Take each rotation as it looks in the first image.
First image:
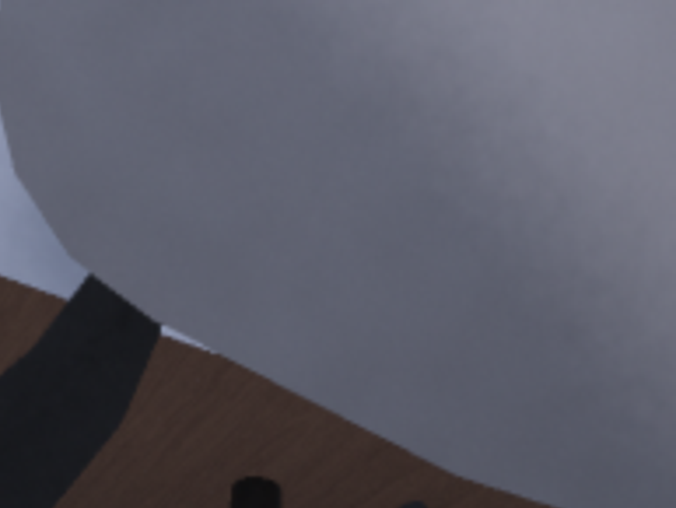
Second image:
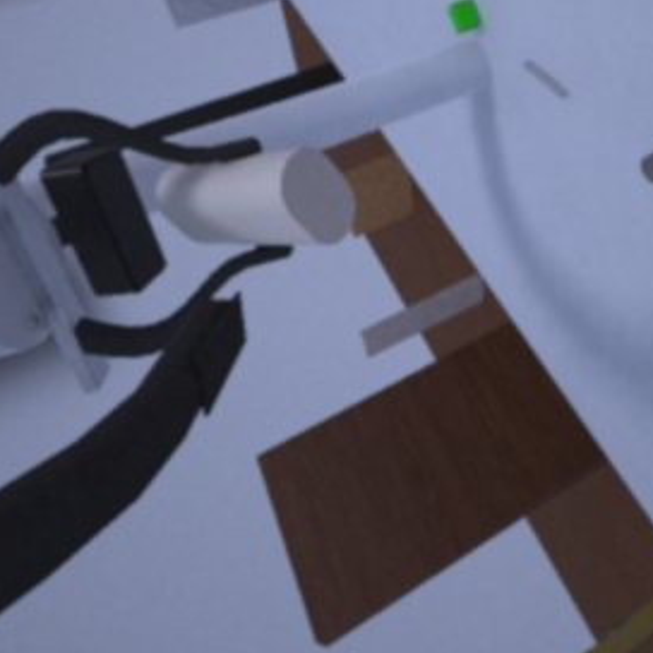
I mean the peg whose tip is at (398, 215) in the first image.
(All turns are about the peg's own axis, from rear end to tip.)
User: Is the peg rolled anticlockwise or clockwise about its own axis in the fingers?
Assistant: Clockwise
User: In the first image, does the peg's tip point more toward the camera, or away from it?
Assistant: Away
